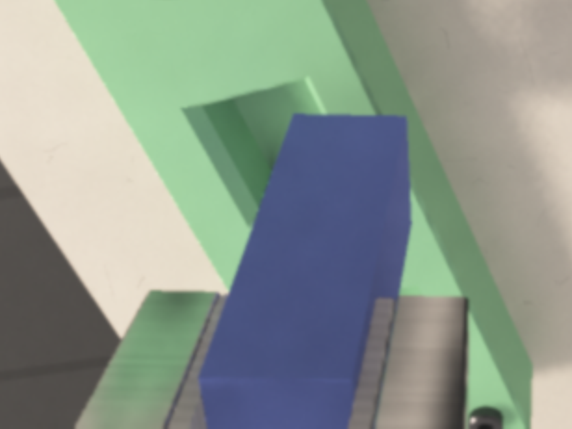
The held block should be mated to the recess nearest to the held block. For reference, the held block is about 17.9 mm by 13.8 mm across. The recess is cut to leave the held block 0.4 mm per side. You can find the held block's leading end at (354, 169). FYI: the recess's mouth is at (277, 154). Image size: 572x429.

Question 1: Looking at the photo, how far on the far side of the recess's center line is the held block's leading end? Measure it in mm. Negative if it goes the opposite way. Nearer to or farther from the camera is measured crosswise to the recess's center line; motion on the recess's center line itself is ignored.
-7.9
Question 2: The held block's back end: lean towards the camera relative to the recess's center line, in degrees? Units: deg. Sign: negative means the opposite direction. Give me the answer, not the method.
-1
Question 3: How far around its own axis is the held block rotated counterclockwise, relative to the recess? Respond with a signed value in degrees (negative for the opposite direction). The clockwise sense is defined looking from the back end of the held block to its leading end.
-18
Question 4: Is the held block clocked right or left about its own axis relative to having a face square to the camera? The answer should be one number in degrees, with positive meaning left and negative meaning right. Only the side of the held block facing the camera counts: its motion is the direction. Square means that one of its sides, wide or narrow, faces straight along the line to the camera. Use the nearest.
14
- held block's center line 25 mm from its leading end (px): (300, 376)
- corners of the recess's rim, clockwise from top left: (196, 114), (301, 88), (354, 193), (254, 217)
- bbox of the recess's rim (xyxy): [196, 88, 354, 217]
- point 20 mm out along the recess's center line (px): (226, 296)
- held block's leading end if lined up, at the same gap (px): (262, 195)
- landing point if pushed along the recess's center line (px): (364, 129)
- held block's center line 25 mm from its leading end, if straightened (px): (301, 374)
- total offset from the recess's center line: 12.7 mm
